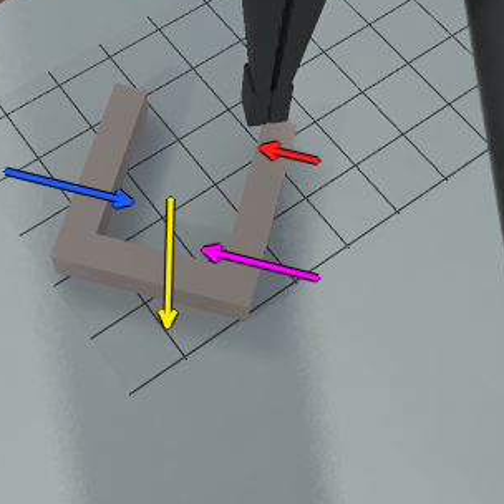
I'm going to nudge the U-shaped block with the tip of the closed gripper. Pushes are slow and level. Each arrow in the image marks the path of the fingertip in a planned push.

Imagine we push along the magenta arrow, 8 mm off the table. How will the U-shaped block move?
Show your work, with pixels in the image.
The push goes from (316, 278) to (205, 250).
In the image, it goes mostly left.
The center of mass is at (172, 214).
The push's line passes below the center of mass.
Pushing left, below the center of mass, turns it clockwise.
Answer: It slides, and turns clockwise by about 10° (seen from above).
